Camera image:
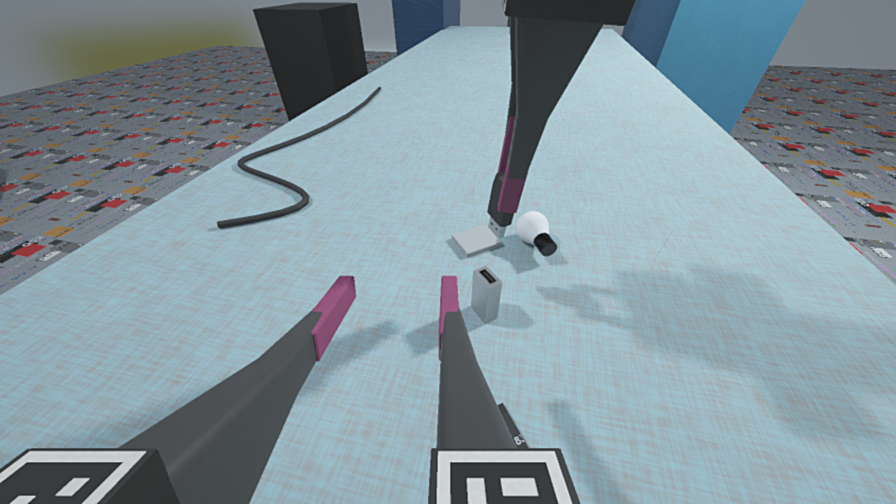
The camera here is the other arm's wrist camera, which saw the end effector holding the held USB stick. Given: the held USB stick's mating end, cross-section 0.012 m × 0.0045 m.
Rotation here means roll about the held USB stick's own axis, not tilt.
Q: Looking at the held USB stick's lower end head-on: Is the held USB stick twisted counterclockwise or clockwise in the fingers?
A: clockwise

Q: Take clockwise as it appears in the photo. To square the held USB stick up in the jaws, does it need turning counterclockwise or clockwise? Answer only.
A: clockwise
